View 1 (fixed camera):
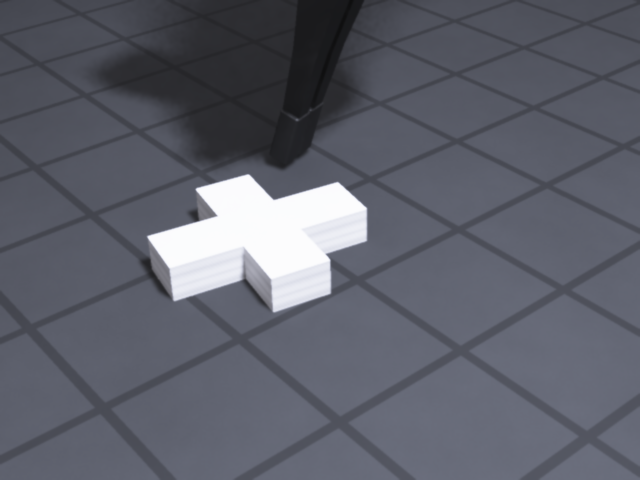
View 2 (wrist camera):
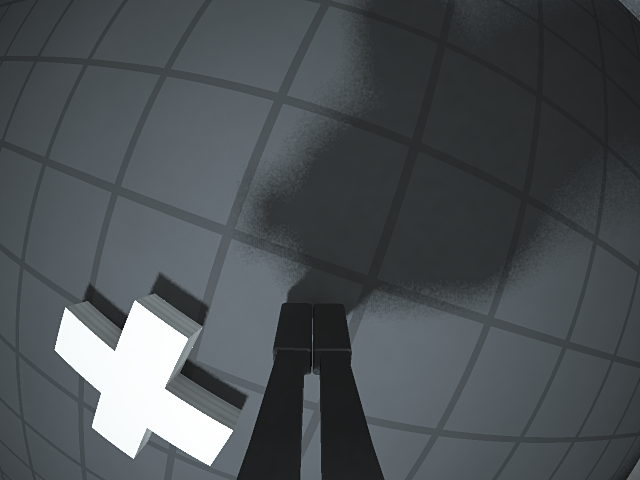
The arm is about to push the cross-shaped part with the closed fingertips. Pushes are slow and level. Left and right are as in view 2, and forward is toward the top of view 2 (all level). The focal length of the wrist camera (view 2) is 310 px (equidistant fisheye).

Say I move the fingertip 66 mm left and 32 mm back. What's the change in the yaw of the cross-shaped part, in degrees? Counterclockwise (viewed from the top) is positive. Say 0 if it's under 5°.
0
